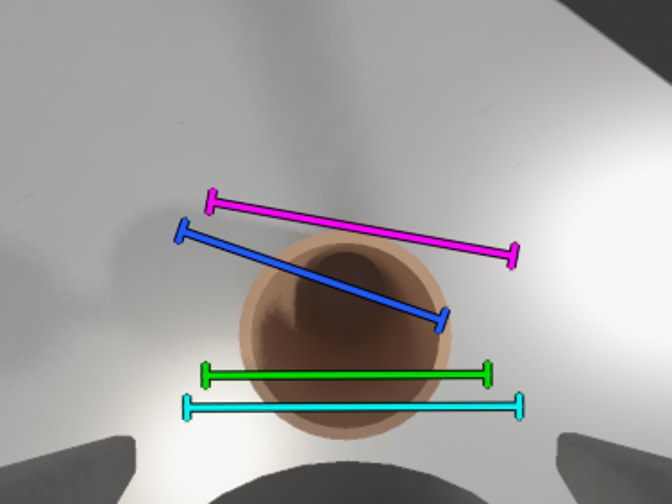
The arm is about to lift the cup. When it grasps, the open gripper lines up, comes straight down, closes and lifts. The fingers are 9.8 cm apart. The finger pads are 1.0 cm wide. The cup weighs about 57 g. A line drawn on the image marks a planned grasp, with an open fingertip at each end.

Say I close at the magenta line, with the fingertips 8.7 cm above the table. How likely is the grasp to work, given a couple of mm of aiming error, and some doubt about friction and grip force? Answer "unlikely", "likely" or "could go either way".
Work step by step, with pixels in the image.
Open fingertips: (211, 201) and (513, 256)
Way in: clear.
The fingers overlap it by 2.2 cm from their tips.
They meet a corner or a slope.
That's too steep for friction to hold.
Answer: unlikely
